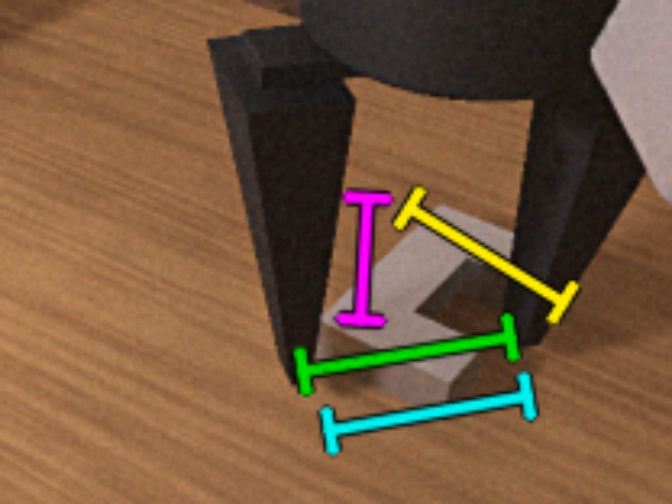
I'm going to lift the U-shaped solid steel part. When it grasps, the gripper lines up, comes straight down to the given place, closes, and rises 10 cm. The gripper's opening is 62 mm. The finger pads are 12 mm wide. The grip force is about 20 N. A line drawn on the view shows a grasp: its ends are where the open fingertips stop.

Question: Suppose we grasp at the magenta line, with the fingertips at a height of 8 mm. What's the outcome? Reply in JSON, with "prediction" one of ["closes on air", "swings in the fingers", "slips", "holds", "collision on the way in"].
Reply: {"prediction": "collision on the way in"}
